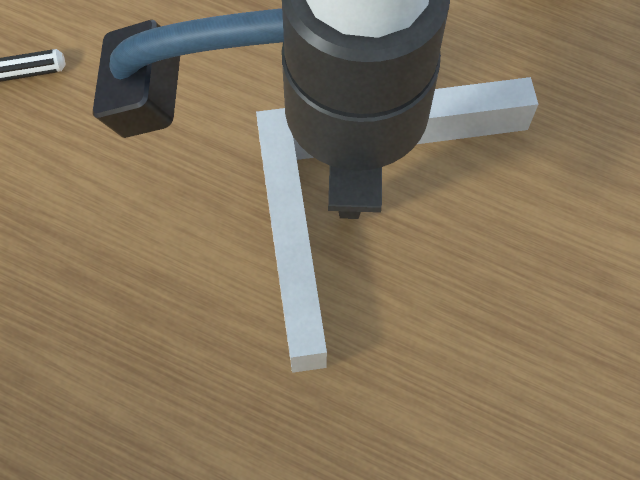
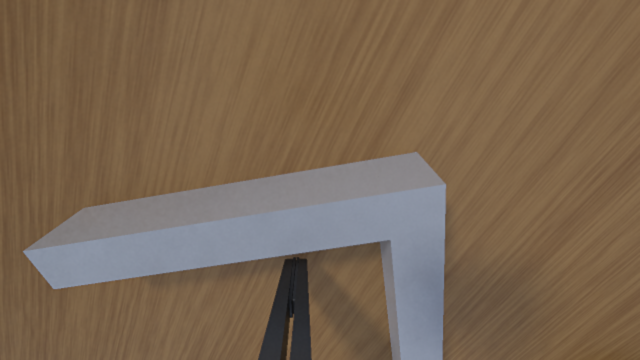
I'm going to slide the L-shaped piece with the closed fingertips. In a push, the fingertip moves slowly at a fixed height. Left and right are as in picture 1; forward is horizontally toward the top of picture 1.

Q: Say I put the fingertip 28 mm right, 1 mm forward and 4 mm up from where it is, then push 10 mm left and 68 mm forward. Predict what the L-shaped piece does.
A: It slides, and turns counterclockwise by about 10° (seen from above).
